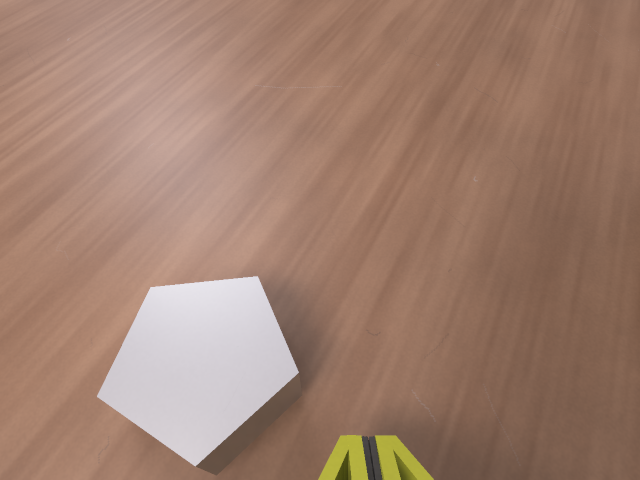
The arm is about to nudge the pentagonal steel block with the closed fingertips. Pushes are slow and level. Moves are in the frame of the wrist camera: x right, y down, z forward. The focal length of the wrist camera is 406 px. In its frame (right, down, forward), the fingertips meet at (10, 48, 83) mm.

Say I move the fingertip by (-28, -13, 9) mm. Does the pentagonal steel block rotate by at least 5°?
No

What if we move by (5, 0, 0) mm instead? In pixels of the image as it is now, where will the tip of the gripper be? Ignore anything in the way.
(388, 472)
